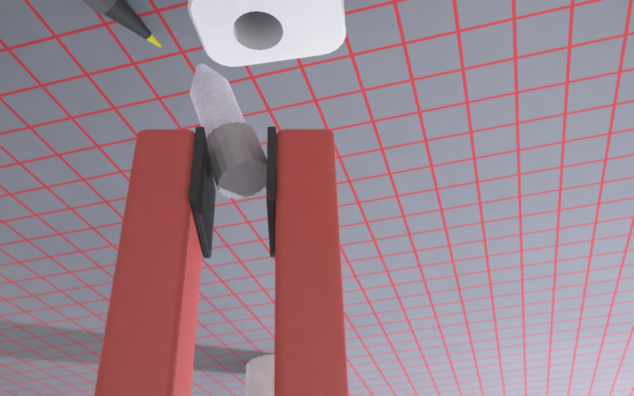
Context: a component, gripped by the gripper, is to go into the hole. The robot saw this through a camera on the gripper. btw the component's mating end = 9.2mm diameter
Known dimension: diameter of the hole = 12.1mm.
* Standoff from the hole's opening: 10 mm
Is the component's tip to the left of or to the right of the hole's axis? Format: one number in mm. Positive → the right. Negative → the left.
-13
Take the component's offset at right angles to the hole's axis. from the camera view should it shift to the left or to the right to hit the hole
to the right
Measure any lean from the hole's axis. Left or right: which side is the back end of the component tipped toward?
Right
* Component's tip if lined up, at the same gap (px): (257, 59)
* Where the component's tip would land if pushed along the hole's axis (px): (204, 38)
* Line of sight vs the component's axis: 41°
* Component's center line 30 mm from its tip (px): (236, 158)
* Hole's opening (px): (258, 31)
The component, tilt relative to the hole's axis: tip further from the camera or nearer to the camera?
Further
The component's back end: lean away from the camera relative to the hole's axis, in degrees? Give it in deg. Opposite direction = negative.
-6
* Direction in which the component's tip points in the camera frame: [-0.35, -0.75, 0.56]
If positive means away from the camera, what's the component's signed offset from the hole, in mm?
+4 mm
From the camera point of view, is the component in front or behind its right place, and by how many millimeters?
Behind, 4 mm
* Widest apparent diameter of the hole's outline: 50 px
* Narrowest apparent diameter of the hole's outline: 38 px
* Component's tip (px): (201, 67)
